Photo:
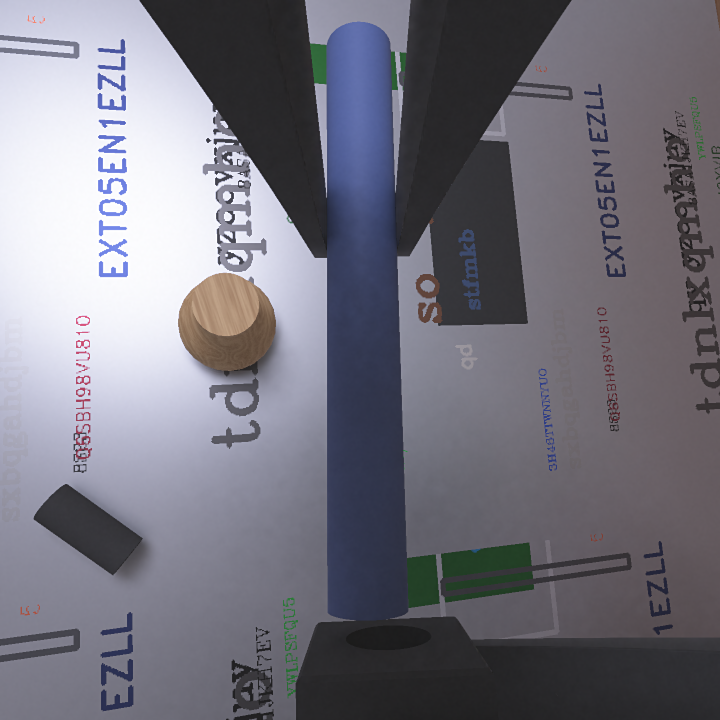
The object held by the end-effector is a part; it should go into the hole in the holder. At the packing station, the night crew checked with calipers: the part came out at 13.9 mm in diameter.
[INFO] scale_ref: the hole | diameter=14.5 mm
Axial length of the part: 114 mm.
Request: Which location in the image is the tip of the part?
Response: (367, 610)
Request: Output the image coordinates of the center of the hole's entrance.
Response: (388, 636)
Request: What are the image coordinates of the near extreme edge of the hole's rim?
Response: (389, 650)
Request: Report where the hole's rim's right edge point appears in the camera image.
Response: (431, 635)
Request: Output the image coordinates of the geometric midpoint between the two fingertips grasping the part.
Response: (361, 242)
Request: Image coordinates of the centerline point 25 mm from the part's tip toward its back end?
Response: (365, 461)
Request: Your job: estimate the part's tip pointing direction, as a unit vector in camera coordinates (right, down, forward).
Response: [0.02, 0.98, -0.22]
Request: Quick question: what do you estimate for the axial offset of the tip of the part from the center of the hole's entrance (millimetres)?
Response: 4.4
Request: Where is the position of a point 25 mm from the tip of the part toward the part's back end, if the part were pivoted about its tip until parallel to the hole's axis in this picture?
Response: (361, 461)
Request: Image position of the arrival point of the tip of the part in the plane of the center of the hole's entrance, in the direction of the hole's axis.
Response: (369, 638)
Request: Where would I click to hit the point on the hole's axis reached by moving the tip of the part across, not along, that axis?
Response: (387, 608)
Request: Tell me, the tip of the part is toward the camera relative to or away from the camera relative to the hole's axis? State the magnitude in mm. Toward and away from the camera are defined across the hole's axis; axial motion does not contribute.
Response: 0.2 mm toward
